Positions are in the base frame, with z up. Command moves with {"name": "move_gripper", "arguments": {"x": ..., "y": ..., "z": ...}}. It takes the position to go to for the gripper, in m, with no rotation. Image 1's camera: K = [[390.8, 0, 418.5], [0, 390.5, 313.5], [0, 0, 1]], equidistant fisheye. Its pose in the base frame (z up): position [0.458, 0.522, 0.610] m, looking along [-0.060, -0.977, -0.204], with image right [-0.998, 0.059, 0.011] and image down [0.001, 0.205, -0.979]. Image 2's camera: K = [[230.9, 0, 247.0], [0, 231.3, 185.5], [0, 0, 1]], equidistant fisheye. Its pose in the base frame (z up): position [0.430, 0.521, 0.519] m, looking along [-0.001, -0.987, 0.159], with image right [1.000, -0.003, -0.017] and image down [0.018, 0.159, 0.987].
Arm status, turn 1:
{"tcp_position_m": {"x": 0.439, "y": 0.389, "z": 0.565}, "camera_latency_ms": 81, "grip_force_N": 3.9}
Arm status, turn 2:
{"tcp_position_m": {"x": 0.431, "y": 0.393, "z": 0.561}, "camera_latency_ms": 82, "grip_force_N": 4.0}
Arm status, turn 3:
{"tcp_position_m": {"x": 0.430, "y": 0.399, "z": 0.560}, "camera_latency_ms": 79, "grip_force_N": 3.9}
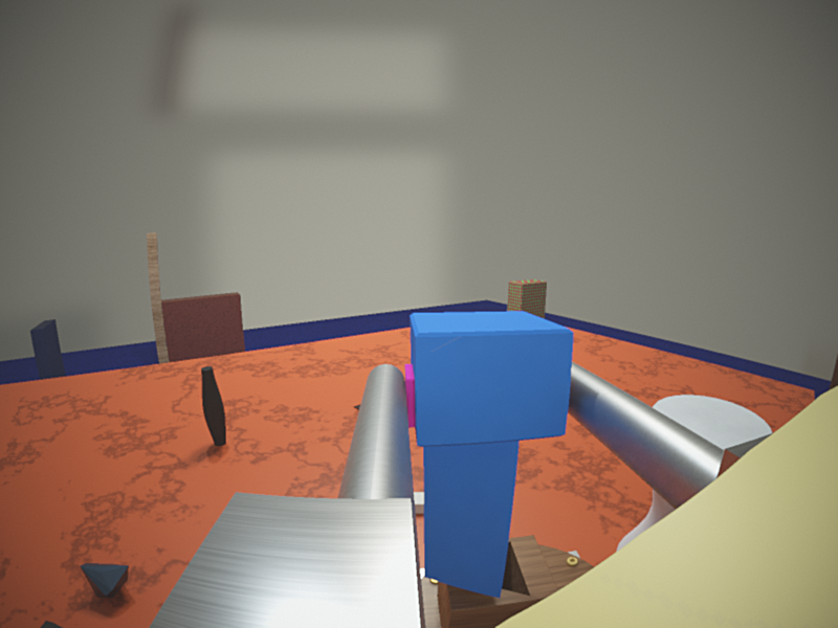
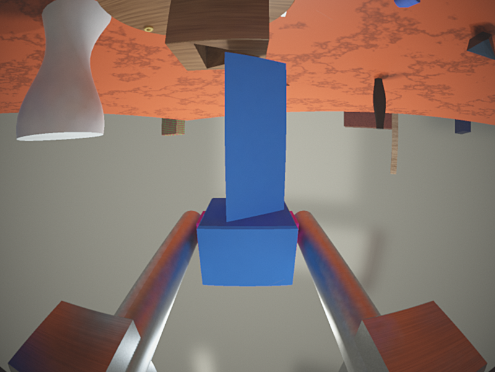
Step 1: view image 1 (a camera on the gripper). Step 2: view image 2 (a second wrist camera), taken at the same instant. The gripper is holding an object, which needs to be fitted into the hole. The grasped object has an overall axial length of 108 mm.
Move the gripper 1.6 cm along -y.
{"name": "move_gripper", "arguments": {"x": 0.430, "y": 0.383, "z": 0.560}}
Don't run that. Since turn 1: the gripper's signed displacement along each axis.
{"x": -0.009, "y": 0.010, "z": -0.005}
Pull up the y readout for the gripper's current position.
0.399
